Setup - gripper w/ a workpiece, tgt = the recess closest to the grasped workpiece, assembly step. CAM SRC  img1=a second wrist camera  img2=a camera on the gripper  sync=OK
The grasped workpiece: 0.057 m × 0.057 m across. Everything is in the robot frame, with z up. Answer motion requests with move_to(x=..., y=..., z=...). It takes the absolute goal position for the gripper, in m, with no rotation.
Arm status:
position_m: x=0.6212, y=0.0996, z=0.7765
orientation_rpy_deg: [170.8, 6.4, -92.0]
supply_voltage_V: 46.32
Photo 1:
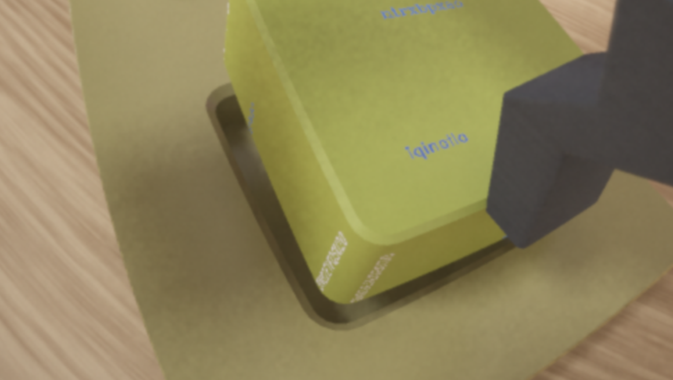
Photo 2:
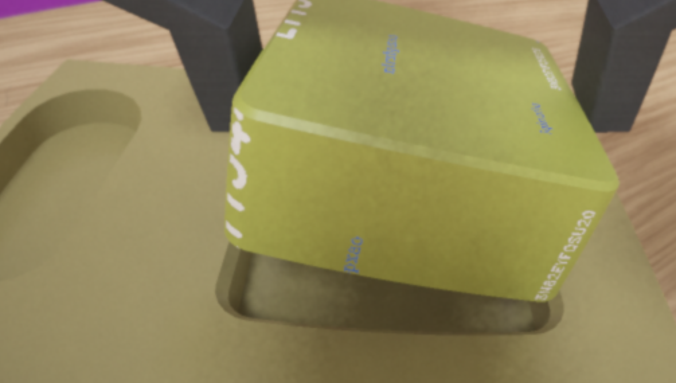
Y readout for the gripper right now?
0.0996 m
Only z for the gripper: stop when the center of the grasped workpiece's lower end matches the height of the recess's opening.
move_to(x=0.6212, y=0.0996, z=0.7695)
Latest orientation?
[170.8, 6.4, -92.0]
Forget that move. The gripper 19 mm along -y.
move_to(x=0.6212, y=0.0806, z=0.7765)
